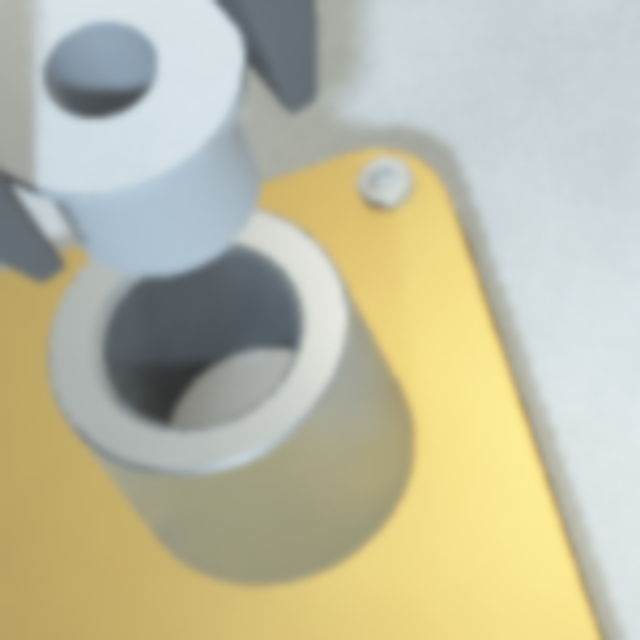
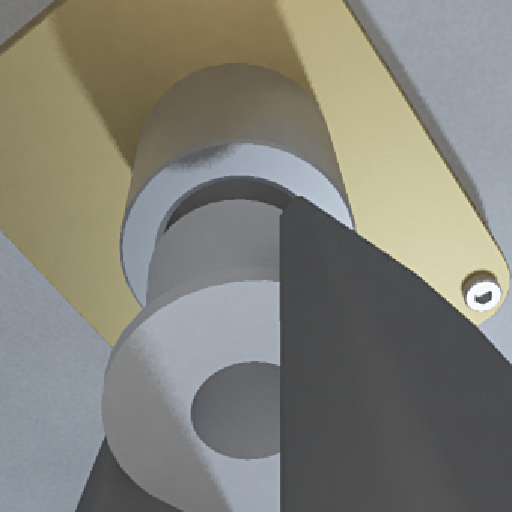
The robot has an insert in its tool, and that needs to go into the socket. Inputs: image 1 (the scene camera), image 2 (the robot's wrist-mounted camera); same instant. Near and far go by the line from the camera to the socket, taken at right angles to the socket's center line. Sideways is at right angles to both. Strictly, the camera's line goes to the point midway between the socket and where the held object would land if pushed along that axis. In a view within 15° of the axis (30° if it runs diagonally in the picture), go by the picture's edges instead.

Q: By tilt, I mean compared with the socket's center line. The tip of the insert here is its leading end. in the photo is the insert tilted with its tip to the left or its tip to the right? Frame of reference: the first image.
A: left

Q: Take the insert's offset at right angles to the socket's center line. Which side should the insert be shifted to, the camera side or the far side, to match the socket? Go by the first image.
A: The camera side, 4.4 mm.

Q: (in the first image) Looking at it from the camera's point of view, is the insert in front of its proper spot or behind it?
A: behind

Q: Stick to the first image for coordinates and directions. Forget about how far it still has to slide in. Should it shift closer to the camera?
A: Yes

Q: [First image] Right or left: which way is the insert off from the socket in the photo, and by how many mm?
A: Right, 4.1 mm
